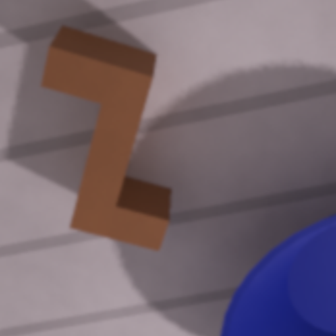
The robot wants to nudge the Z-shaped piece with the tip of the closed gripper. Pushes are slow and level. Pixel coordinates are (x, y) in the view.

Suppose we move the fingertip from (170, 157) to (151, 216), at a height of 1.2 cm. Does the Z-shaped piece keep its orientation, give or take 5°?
No.
